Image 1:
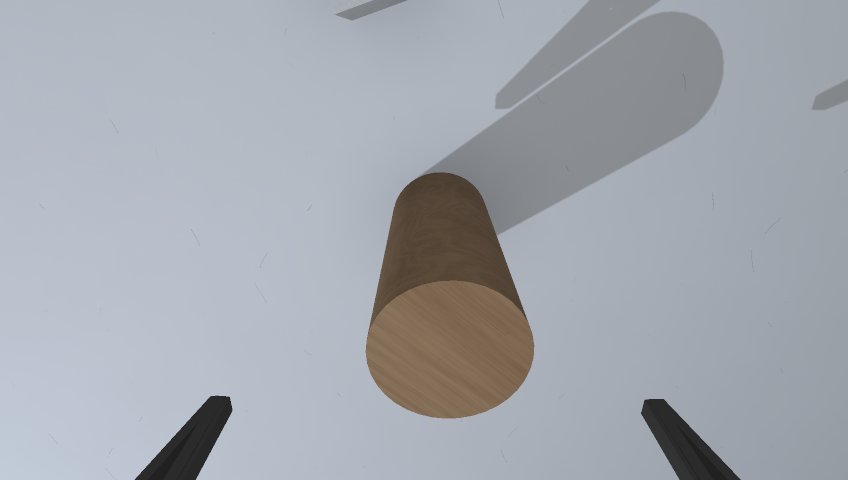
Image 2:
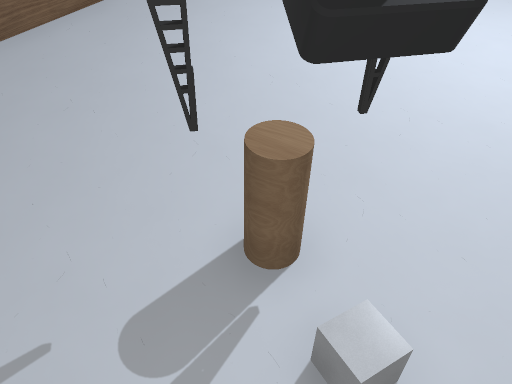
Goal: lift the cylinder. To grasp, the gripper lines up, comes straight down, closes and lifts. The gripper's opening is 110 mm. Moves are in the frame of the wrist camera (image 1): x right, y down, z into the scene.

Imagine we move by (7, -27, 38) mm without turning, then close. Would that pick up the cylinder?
Yes.
